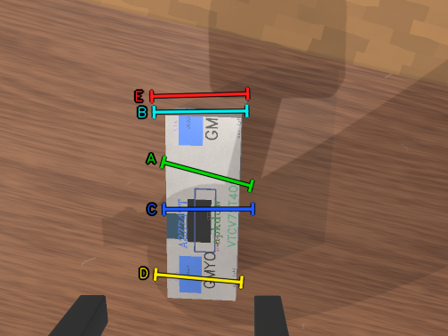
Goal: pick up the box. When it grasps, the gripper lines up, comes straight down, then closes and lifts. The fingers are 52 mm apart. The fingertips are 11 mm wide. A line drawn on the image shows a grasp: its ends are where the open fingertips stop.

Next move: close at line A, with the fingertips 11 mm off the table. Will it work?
Yes
